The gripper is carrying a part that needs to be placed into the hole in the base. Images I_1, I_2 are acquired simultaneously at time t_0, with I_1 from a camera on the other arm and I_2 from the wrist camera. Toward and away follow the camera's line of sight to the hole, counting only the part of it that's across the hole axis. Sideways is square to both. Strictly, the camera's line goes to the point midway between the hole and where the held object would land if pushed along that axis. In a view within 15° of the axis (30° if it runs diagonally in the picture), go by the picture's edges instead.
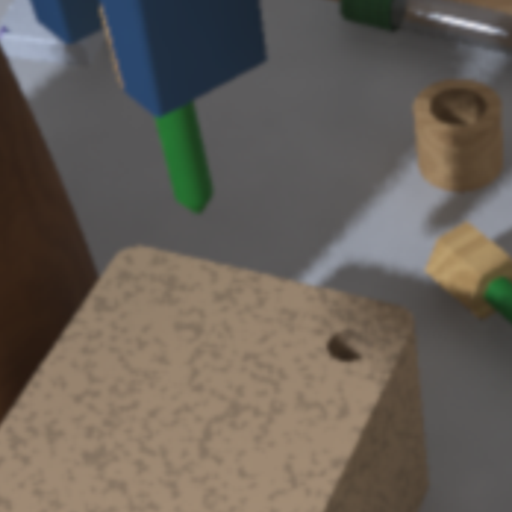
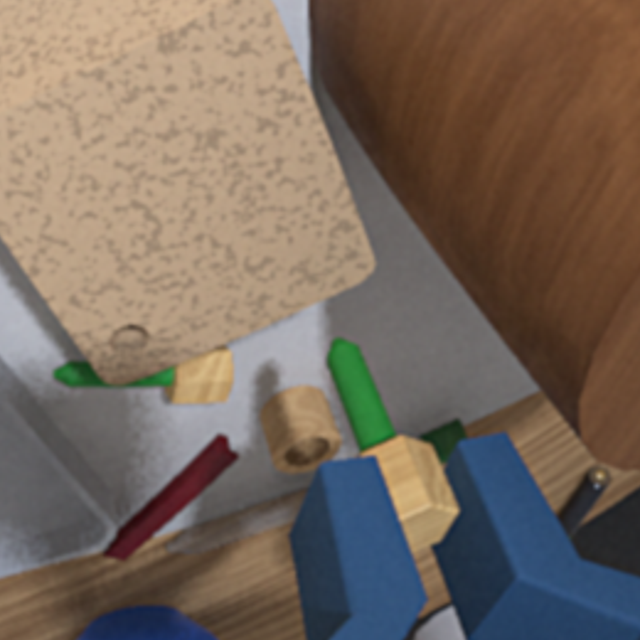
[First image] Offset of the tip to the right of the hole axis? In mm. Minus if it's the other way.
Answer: -20.3
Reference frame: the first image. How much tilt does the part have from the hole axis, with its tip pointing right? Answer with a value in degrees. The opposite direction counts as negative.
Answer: 0
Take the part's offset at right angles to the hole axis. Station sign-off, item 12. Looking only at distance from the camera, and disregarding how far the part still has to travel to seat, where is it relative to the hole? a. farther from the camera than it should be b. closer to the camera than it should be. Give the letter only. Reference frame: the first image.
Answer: a
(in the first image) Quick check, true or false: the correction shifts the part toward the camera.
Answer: True
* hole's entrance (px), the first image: (348, 345)
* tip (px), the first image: (198, 210)
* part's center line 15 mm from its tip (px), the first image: (181, 141)
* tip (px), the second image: (336, 340)
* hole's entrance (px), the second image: (129, 339)
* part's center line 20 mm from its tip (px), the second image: (369, 421)
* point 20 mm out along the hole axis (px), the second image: (144, 422)
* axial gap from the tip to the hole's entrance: 5.3 mm
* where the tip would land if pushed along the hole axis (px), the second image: (328, 321)
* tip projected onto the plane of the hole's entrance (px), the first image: (203, 233)
